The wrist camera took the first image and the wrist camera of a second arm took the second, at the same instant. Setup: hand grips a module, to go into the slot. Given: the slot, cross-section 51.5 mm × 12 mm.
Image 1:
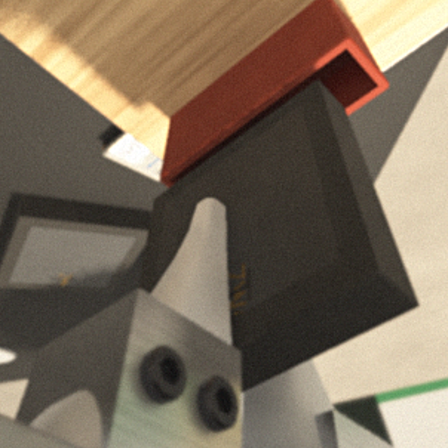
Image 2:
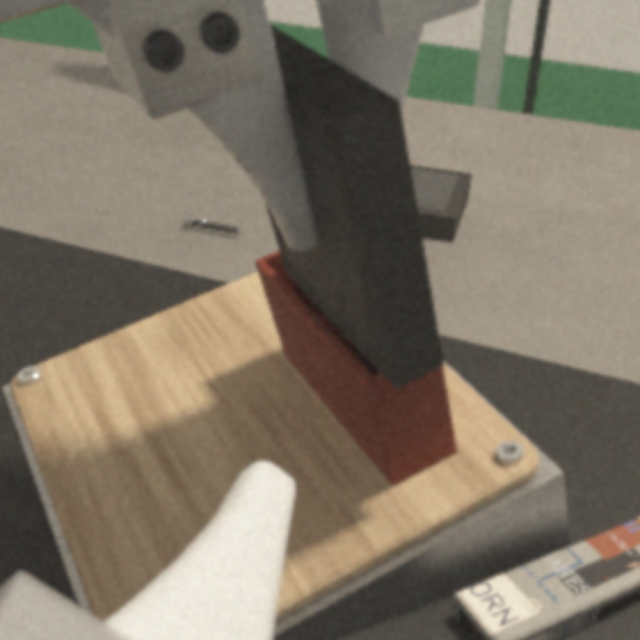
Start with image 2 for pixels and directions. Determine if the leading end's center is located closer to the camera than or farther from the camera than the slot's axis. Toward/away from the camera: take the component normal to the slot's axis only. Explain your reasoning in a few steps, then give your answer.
Image 2: leading end at (358, 315), slot at (339, 300)
Image 1: leading end at (244, 155), slot at (267, 136)
Let g be the gap along the axis, d the offset away from image 2's camera, and s the offset to the right in image 2
s ≈ 2.9 mm
In image 2 it looks -3.7 mm out along the axis: 0.83 g + 0.55 d - 0.01 s = -3.7
In image 1 it looks -5.9 mm across the axis (right is positive): 0.96 d + 0.26 s = -5.9
Solving: g = 0.2 mm, d = -6.9 mm
Answer: closer
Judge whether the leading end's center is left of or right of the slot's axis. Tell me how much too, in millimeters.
2.9 mm right
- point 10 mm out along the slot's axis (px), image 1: (270, 164)
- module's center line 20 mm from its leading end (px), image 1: (247, 218)
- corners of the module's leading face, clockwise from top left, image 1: (154, 198), (317, 78), (345, 108), (183, 219)
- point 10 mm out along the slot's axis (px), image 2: (328, 258)
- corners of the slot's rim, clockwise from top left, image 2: (263, 260), (312, 239), (429, 348), (372, 376)
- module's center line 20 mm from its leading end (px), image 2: (336, 226)
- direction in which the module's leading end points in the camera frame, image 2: [0.14, 0.73, 0.67]
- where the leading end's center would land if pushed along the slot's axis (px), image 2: (358, 316)
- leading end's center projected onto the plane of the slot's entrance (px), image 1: (243, 155)
